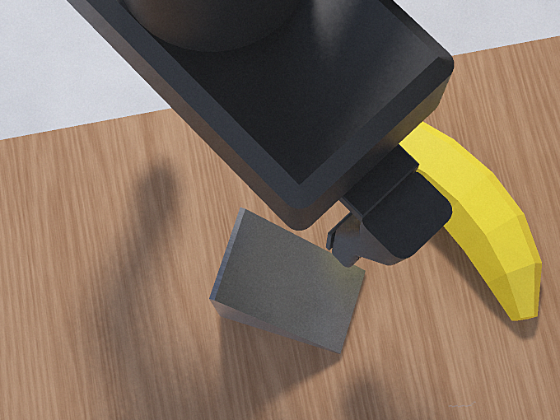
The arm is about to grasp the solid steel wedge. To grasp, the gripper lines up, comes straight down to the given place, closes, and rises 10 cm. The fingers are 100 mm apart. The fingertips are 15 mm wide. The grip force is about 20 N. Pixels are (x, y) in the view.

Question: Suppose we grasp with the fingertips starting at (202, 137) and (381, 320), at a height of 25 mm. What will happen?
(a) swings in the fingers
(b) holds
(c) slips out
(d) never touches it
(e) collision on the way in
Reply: c
